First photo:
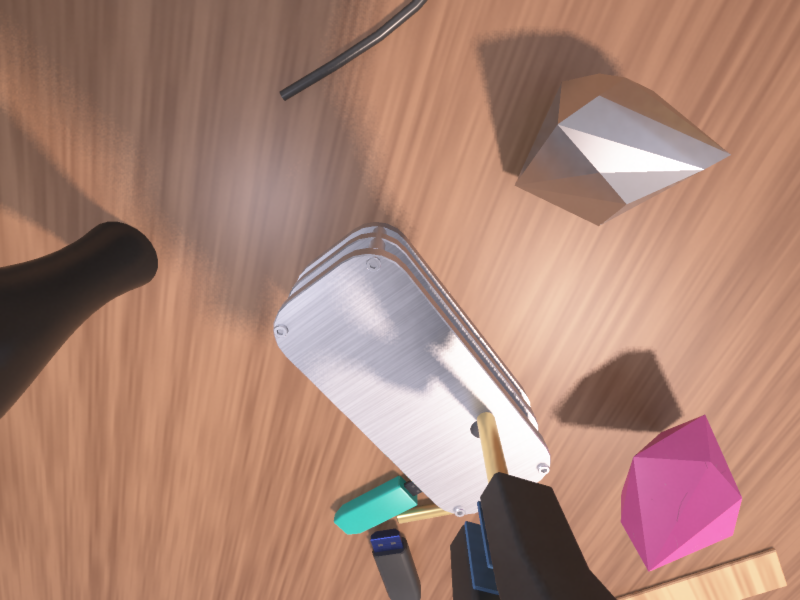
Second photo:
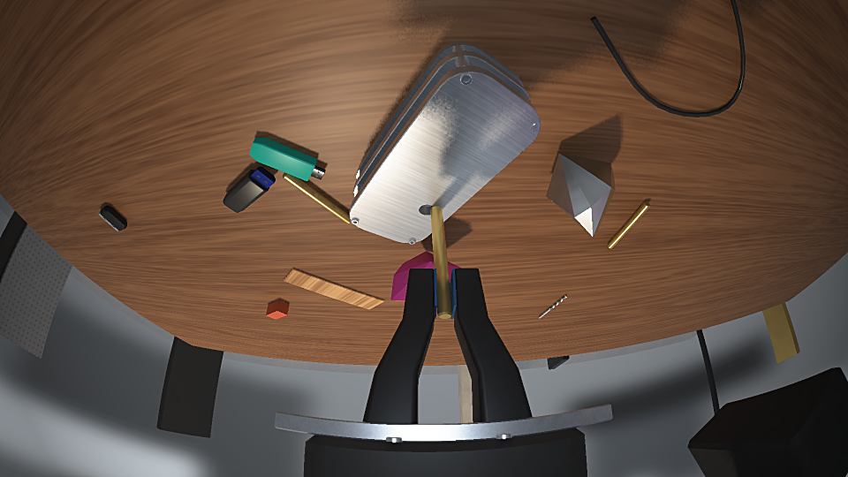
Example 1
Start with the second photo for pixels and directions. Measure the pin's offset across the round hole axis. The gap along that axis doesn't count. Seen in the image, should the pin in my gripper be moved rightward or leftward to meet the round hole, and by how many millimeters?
Leftward, 4.5 mm

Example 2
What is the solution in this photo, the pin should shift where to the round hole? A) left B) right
A

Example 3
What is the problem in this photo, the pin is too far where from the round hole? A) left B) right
B

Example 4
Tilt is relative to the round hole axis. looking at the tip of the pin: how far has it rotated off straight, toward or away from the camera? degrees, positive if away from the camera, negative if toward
+2.9°

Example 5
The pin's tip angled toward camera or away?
away

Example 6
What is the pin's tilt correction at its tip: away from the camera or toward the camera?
The tip needs 2.9° toward the camera.

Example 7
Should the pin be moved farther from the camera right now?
Yes

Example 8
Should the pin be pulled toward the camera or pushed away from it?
pushed

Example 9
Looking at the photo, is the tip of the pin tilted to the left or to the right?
To the left.
